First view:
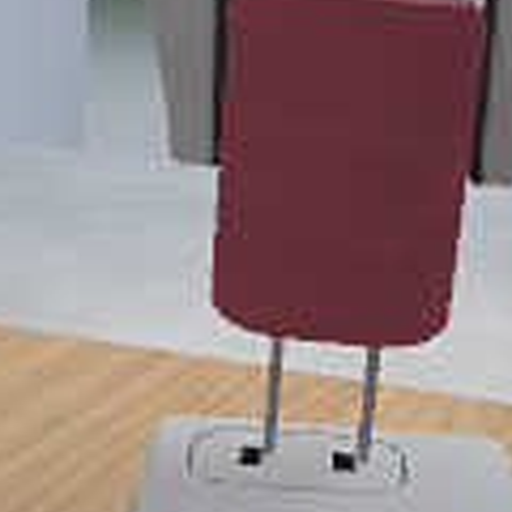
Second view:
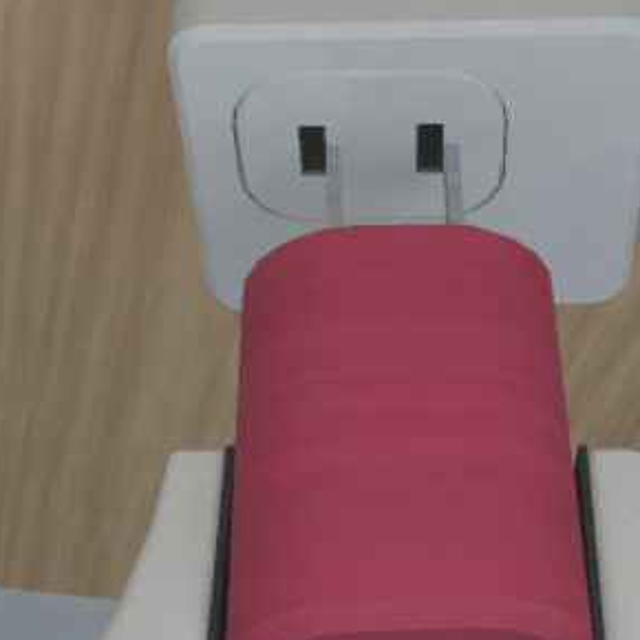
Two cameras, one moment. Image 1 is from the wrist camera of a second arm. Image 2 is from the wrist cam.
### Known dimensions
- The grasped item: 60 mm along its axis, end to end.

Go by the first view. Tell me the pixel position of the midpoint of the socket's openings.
(297, 459)
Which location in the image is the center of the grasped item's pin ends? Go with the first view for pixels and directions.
(315, 451)
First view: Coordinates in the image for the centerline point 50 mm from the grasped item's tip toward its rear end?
(353, 71)
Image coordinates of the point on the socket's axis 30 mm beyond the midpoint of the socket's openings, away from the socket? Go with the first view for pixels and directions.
(314, 239)
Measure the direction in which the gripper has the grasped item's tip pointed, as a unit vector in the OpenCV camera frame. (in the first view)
[-0.11, 0.92, 0.38]
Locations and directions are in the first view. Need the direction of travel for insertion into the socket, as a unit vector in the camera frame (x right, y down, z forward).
[-0.09, 0.93, 0.35]
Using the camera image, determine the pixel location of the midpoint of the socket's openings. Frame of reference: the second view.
(371, 150)
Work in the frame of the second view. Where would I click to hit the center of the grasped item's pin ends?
(392, 161)
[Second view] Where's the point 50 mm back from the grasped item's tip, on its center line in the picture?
(407, 585)
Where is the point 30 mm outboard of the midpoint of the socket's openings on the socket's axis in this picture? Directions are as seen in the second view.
(370, 374)
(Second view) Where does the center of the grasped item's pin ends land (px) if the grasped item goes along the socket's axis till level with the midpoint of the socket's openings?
(392, 152)
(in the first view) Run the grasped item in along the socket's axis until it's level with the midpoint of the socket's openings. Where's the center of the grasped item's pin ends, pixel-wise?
(315, 461)
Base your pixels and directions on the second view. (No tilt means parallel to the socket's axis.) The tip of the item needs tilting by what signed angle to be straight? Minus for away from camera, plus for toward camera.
-2°
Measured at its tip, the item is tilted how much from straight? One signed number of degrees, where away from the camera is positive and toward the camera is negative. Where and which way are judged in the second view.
-2°
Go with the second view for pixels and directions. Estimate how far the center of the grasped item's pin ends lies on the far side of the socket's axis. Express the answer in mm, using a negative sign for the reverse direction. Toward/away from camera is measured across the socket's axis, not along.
0.3
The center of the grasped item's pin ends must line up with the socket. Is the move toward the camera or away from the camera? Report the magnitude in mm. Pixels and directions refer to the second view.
Toward, 0.3 mm
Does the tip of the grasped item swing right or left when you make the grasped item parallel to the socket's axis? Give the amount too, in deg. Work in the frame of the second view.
Right, 1°
